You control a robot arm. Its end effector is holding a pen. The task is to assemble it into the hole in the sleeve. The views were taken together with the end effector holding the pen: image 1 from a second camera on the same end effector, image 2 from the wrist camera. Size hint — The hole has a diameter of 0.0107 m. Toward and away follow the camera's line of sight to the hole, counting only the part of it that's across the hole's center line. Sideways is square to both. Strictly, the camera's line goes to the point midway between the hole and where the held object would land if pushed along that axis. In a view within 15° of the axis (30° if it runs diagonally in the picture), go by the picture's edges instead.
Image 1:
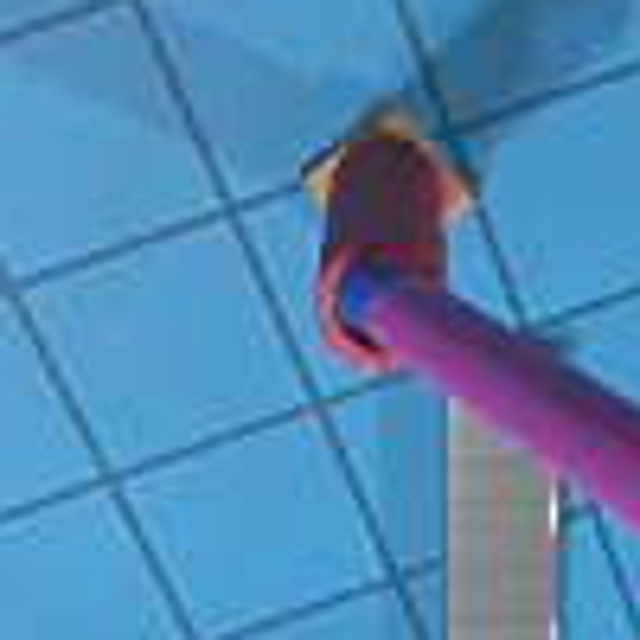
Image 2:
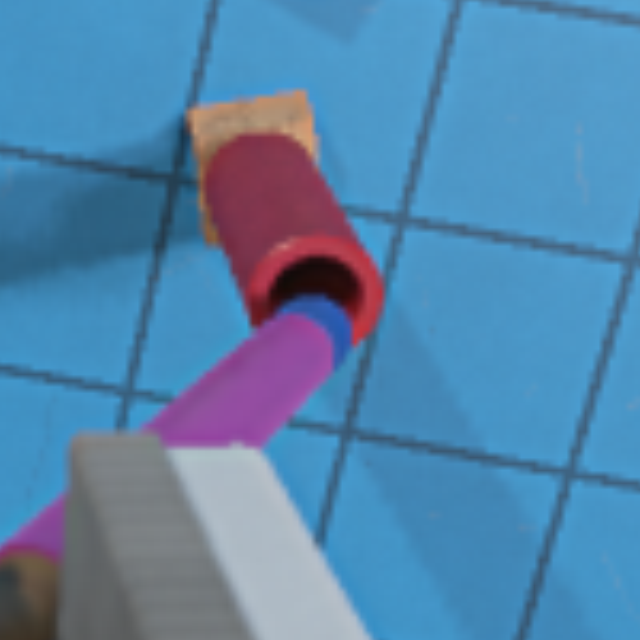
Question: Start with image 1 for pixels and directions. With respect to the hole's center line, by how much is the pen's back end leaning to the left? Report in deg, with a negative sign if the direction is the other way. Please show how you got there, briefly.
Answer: Leading end at [369, 288]
50 mm back along its center line: [558, 413]
If it were straight, that would be at [360, 460]
The difference has a component of 196.5 px to the right
At about 10.91 px/mm, that's 196.5 / 10.91 = 18.0 mm
Its back end leans asin(18.0 / 50) = 21° that way, so its leading end points to the left
Final answer: -21

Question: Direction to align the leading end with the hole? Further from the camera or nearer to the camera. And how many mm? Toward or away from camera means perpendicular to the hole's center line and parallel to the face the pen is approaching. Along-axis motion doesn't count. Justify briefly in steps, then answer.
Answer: Image 1: leading end at [369, 288], hole at [383, 307]
Image 2: leading end at [314, 333], hole at [314, 300]
Let g be the gap along the axis, d the offset away from image 1's camera, and s the offset to the right in image 1
s ≈ -1.7 mm
In image 1 it looks -2.0 mm out along the axis: 0.32 g + 0.95 d + 0.01 s = -2.0
In image 2 it looks 3.6 mm out along the axis: 0.36 g - 0.47 d - 0.81 s = 3.6
Solving: g = 2.4 mm, d = -2.9 mm
Final answer: Further, 2.9 mm

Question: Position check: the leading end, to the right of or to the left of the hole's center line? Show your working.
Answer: Leading end at [369, 288], hole at [383, 307]
Gap along the axis ≈ 2.4 mm
Pushed straight in, it lands at [369, 282]
Its miss has a component of 14.5 px to the left
Scale that way ≈ 8.78 px/mm
Offset = 14.5 / 8.78 = 1.7 mm
Final answer: Left

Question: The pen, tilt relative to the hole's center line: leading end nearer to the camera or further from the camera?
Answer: Further
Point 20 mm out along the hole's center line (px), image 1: [381, 367]
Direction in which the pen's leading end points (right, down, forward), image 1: [-0.49, -0.30, 0.82]
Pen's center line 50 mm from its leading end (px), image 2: [208, 434]
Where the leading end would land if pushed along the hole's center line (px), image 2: [310, 327]
